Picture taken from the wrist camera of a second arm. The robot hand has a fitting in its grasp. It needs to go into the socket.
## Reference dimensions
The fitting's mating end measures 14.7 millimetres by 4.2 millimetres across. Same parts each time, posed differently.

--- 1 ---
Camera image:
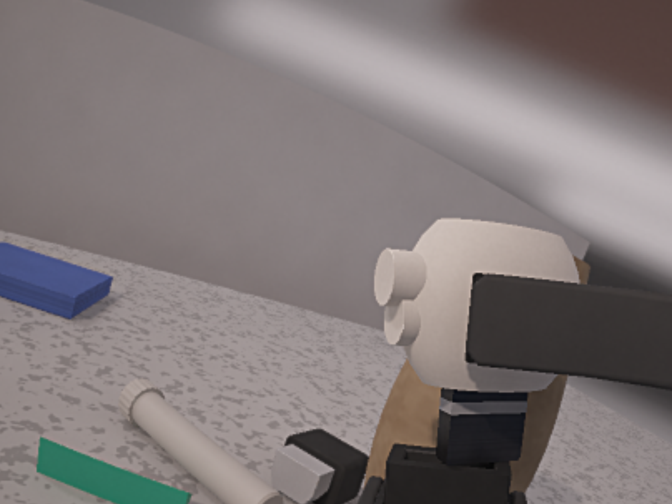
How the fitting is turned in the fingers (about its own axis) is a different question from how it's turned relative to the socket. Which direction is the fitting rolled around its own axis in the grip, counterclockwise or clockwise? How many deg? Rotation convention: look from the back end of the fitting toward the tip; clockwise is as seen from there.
Counterclockwise, 31 degrees
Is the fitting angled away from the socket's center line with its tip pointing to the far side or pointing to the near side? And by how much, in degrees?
Near side, 2 degrees
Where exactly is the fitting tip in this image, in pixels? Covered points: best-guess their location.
(478, 459)
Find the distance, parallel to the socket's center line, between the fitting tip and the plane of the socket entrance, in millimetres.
0.3 mm

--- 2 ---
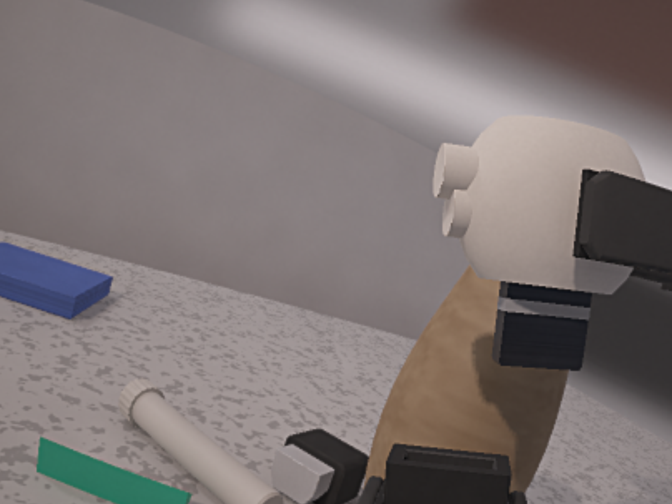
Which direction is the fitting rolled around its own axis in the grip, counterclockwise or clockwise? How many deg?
Clockwise, 13 degrees
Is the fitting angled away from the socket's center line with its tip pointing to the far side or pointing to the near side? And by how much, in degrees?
0 degrees
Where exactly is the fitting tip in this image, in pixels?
(536, 366)
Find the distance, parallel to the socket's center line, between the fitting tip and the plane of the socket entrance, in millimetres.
17.8 mm

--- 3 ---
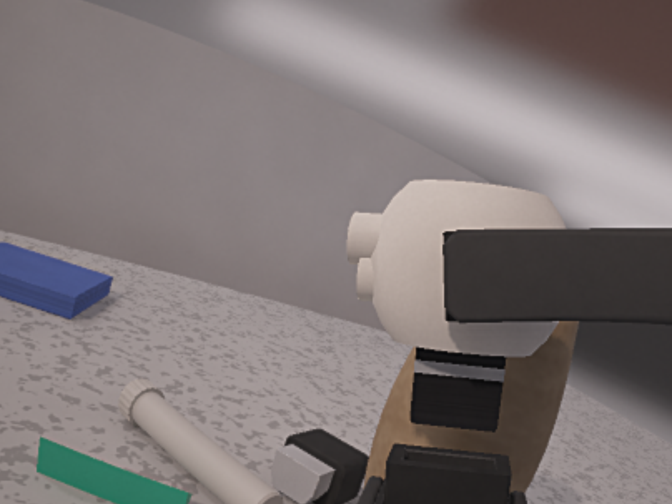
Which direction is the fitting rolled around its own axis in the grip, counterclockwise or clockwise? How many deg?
0 degrees
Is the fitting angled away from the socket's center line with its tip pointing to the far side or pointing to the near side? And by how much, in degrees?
0 degrees
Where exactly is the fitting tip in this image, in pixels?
(453, 424)
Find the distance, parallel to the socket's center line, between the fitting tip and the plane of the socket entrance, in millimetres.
6.2 mm

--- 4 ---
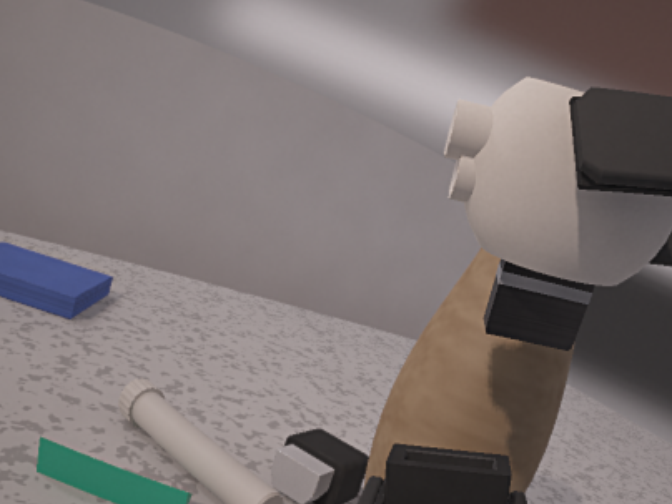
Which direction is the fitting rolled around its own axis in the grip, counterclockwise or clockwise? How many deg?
Counterclockwise, 8 degrees
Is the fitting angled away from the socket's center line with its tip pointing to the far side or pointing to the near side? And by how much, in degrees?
Far side, 18 degrees
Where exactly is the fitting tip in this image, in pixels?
(526, 336)
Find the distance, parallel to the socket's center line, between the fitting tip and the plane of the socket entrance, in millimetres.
22.5 mm

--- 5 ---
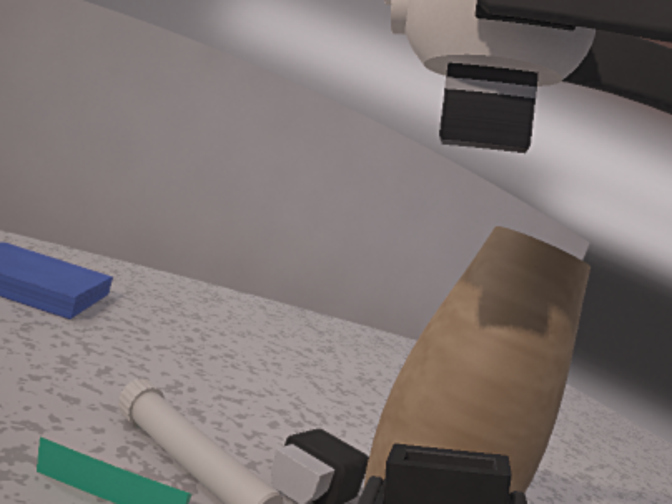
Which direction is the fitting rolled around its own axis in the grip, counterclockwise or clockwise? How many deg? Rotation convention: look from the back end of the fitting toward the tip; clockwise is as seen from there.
0 degrees
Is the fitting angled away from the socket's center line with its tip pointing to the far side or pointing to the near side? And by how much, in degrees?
0 degrees
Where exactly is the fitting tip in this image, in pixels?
(484, 146)
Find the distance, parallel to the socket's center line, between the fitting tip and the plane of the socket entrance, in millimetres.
53.0 mm

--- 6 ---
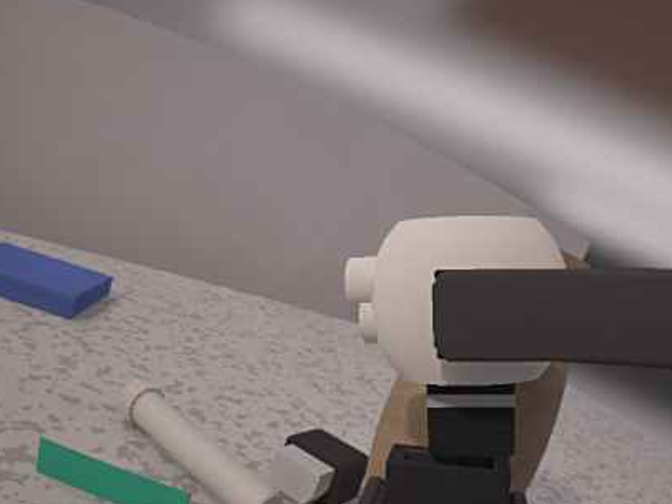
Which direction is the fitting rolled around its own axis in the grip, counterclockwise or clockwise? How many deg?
Counterclockwise, 5 degrees
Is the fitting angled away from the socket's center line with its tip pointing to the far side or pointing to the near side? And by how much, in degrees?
0 degrees
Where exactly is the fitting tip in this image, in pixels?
(472, 452)
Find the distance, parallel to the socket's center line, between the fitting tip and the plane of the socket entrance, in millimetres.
1.3 mm

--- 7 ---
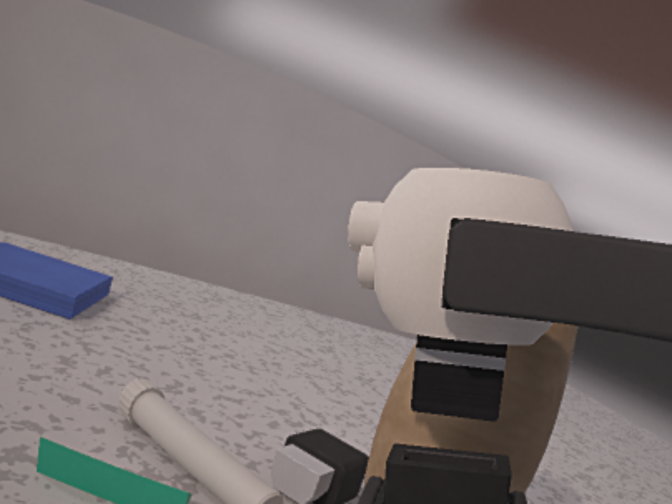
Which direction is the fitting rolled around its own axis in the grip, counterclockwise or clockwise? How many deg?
Clockwise, 4 degrees
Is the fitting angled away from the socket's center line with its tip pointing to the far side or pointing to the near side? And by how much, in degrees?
0 degrees
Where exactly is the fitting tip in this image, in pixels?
(455, 413)
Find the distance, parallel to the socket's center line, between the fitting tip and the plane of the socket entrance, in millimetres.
8.2 mm

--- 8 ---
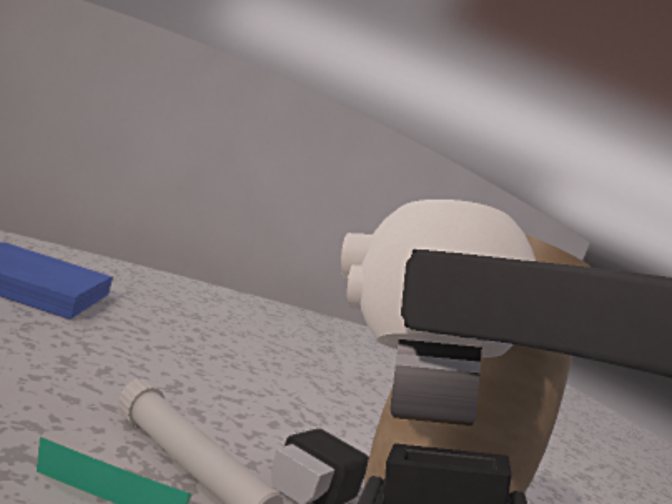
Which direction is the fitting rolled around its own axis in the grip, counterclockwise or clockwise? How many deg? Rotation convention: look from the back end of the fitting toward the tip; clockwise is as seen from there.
Counterclockwise, 13 degrees
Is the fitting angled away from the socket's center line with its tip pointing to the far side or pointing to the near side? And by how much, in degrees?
Near side, 24 degrees
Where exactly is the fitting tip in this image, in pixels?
(432, 420)
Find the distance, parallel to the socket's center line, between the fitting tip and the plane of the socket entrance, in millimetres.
6.0 mm
